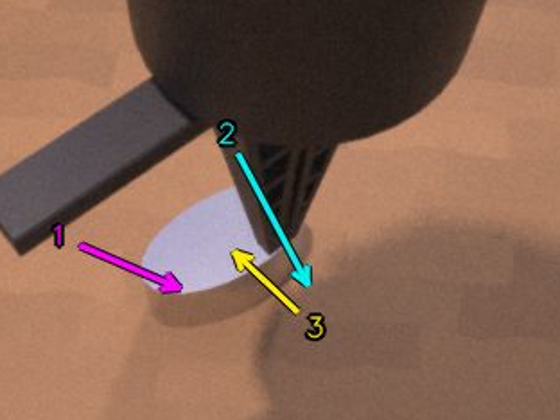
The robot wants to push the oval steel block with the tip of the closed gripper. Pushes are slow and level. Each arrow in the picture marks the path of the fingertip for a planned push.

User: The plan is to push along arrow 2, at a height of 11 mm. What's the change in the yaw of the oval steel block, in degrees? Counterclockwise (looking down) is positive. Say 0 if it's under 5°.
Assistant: -52
